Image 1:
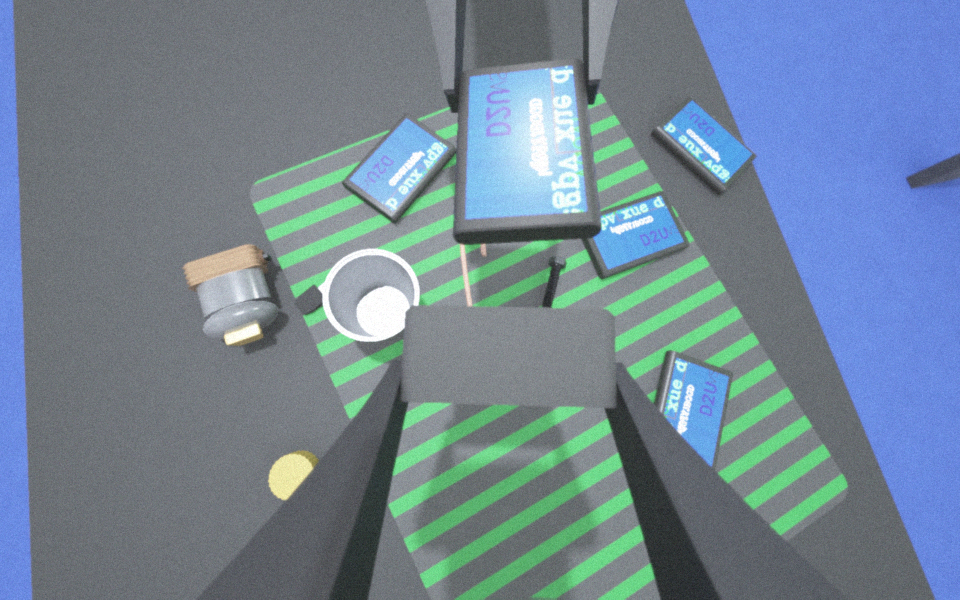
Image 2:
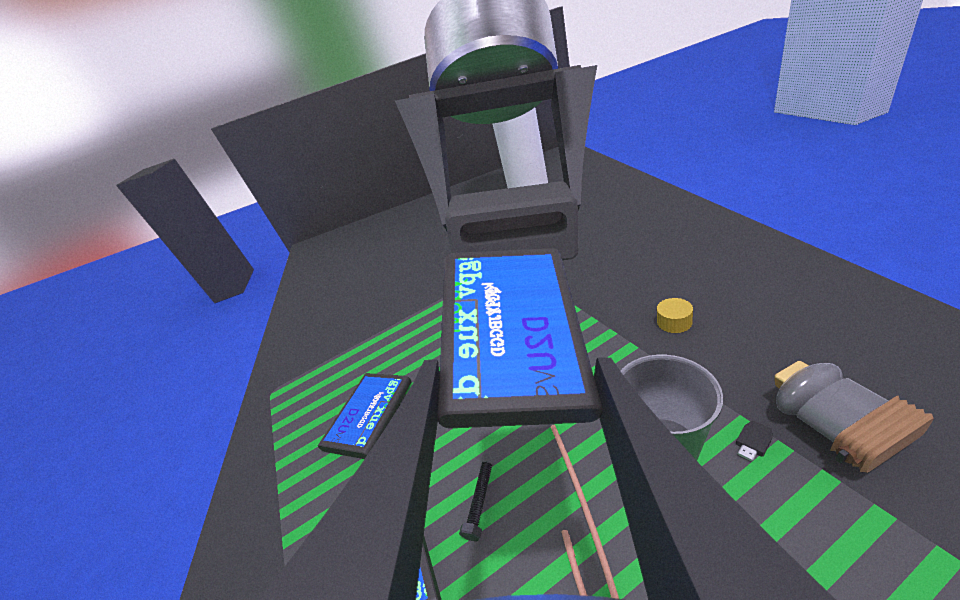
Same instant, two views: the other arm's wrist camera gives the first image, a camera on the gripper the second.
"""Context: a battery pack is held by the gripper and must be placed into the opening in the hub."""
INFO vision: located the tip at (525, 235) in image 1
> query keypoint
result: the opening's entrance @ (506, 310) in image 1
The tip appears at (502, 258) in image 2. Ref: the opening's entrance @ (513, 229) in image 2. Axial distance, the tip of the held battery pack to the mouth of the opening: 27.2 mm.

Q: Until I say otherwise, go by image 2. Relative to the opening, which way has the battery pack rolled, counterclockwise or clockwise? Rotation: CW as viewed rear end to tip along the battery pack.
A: Clockwise

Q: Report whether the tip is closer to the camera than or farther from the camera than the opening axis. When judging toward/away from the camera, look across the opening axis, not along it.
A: Farther

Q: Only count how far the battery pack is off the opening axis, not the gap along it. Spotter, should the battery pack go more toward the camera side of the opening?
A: Yes

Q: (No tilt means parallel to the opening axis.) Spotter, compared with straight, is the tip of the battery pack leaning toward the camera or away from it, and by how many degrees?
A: Toward the camera, 15°

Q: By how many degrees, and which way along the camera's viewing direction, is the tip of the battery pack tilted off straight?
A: 15° toward the camera

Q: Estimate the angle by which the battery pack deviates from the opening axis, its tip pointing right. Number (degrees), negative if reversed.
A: -1

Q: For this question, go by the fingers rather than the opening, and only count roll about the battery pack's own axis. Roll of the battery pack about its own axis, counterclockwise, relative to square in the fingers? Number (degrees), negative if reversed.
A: 0
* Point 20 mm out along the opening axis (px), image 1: (507, 252)
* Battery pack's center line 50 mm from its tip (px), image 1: (522, 127)
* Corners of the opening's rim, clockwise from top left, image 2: (458, 224), (566, 210), (567, 234), (462, 247)
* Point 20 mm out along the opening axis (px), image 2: (515, 244)
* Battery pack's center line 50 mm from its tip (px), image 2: (511, 345)
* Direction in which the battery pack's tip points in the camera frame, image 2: [-0.03, -0.71, 0.70]
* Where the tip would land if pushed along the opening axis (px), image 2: (500, 236)
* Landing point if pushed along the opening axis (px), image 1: (525, 311)

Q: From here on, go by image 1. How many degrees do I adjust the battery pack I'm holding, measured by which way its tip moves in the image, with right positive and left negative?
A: -2°

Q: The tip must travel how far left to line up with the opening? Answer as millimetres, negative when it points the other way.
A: 6.4
